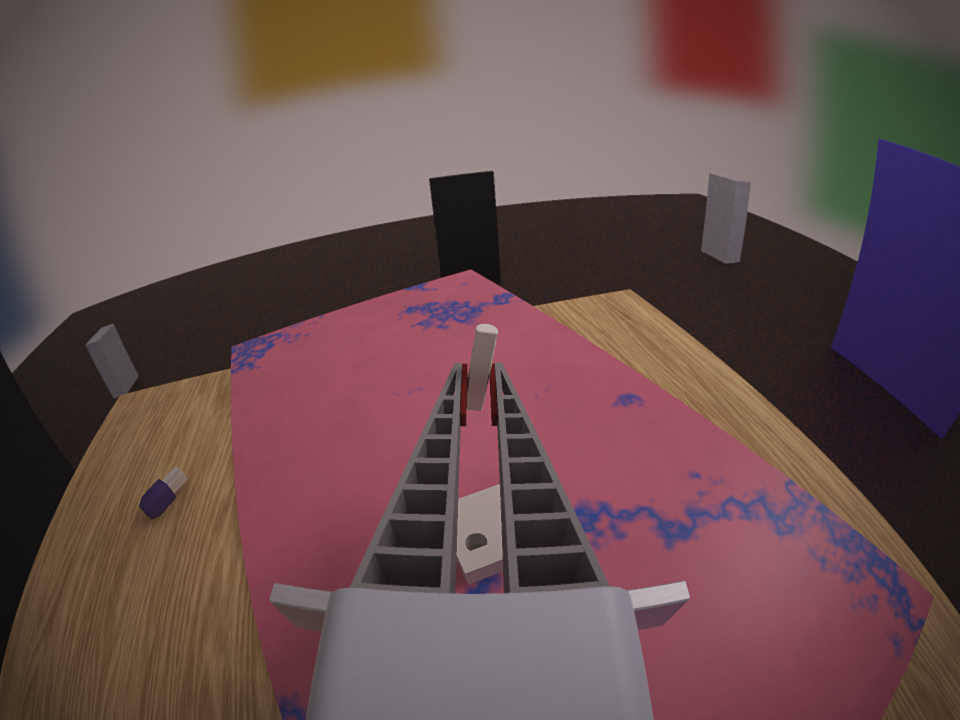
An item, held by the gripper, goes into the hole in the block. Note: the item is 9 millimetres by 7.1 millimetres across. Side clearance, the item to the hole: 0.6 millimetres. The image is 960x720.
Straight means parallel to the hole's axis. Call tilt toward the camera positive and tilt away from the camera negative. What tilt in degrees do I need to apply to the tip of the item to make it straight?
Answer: +1.8°
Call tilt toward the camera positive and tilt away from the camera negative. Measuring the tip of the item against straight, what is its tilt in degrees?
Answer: -1.8°
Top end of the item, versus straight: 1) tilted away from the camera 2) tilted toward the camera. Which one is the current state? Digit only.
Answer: 2
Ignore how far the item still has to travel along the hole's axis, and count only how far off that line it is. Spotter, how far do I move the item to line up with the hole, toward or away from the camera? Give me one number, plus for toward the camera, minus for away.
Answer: +42.4 mm
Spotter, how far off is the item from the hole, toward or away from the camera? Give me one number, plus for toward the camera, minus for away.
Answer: -42.4 mm
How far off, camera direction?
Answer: 42.4 mm too far from the camera.
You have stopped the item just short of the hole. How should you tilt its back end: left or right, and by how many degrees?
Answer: Left, 12.4°
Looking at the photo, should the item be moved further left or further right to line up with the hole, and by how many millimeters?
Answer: Further left, 6.1 mm
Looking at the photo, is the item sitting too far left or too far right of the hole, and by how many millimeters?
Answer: Too far right, 6.1 mm
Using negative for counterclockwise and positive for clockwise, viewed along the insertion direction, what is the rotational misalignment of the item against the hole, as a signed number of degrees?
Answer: +22.0°
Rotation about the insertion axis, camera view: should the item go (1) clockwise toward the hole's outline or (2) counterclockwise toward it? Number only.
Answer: 2
